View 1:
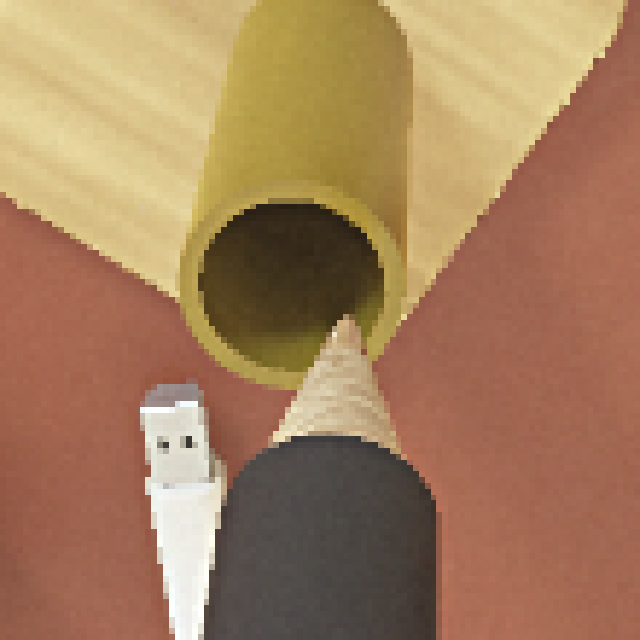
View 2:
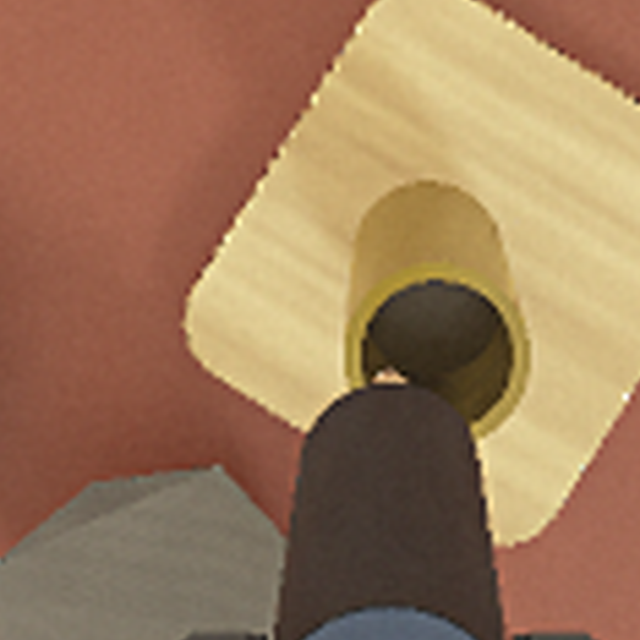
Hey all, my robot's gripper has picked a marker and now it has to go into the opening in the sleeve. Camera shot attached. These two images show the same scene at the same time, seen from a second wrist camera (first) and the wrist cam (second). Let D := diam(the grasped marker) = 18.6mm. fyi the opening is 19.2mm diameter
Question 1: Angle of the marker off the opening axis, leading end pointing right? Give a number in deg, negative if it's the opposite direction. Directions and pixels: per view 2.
0

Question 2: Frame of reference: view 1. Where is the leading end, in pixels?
(346, 326)

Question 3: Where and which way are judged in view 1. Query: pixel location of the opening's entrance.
(292, 287)

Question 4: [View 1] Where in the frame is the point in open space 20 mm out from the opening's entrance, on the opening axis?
(280, 375)

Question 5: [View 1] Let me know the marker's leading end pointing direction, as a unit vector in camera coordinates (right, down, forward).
[0.02, -0.53, 0.85]

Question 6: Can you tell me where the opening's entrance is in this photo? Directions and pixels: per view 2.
(437, 356)

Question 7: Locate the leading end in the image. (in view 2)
(389, 377)

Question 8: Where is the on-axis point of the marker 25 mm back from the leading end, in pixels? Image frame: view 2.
(389, 433)

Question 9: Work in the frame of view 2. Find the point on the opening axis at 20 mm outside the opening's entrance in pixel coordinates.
(440, 397)

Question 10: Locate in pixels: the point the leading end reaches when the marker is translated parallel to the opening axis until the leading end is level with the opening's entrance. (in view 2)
(389, 358)

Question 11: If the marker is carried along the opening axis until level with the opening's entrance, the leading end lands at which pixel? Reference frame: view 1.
(349, 286)

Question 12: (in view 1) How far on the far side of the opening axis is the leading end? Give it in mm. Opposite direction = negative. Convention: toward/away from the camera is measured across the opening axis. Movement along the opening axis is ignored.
-0.8

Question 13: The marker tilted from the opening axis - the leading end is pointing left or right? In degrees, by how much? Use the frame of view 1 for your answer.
0°

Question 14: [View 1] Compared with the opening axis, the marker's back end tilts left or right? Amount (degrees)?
0°
